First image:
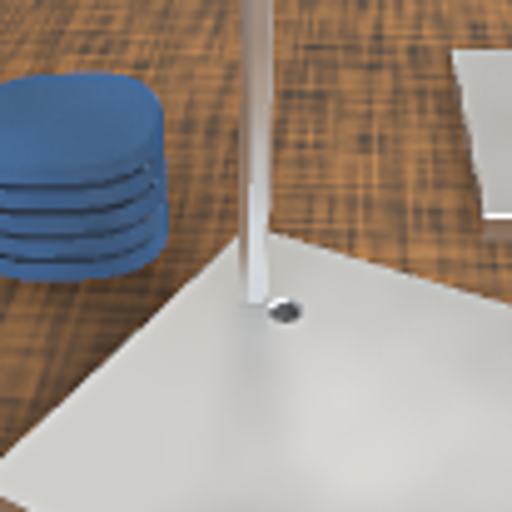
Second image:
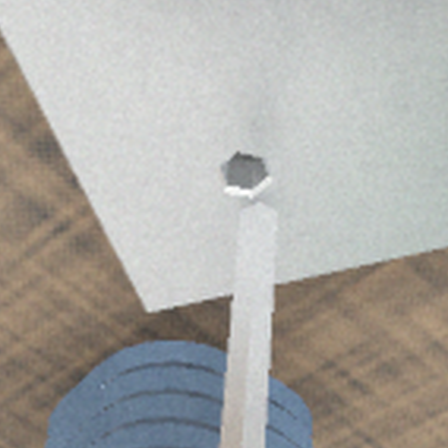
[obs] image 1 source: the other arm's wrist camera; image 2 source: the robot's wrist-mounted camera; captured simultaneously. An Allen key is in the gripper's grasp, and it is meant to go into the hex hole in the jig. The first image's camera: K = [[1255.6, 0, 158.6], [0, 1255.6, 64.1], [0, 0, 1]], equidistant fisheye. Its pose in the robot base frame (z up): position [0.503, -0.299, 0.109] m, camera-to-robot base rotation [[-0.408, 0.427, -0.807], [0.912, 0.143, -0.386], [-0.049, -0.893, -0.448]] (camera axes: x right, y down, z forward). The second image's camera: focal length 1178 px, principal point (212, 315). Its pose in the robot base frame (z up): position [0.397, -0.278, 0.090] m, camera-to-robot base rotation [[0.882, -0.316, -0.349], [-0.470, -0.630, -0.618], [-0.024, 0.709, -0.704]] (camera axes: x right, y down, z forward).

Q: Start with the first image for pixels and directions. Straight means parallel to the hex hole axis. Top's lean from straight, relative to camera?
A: 3° away from the camera.
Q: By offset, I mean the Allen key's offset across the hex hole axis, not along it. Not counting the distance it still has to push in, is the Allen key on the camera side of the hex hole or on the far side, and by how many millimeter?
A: On the far side, 3 mm.
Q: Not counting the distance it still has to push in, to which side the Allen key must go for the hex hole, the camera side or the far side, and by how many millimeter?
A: To the camera side, 3 mm.
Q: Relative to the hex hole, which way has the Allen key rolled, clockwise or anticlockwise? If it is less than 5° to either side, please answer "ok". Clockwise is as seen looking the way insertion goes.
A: clockwise
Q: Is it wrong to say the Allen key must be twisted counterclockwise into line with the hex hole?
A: No
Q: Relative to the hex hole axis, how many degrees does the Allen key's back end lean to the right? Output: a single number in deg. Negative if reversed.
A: 1
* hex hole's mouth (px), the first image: (285, 310)
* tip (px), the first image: (252, 296)
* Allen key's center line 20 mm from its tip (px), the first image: (254, 183)
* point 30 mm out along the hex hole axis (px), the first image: (286, 138)
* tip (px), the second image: (259, 216)
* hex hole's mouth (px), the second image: (244, 174)
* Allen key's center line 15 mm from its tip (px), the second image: (251, 315)
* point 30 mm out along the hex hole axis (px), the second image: (242, 386)
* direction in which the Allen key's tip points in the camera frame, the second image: [0.08, -0.72, 0.69]
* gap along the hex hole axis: 0 mm
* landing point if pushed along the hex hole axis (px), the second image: (259, 215)
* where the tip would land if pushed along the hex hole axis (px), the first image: (252, 298)
